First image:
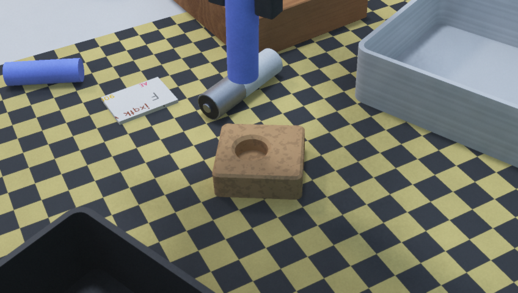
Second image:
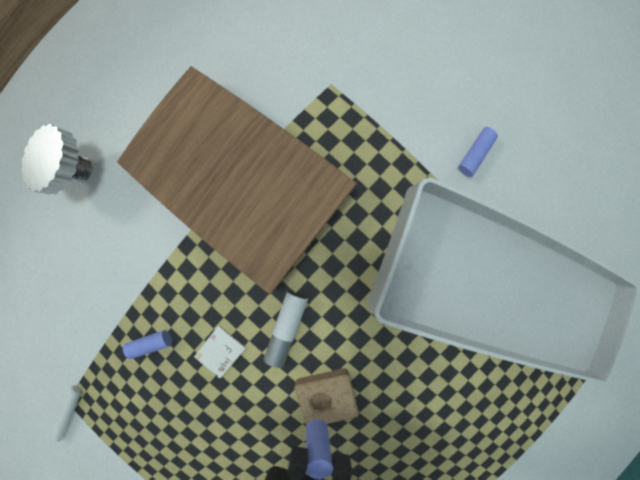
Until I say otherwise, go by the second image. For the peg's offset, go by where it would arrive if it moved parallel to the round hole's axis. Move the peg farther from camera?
Yes
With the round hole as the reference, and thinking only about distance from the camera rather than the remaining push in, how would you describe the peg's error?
Closer to the camera than the target
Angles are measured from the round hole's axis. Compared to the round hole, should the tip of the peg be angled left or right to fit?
Right.
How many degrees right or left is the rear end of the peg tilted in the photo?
2° right.
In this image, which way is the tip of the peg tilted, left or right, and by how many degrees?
Left, 2 degrees
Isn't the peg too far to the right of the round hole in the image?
No
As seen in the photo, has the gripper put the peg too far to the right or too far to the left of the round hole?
It has put it too far to the left.
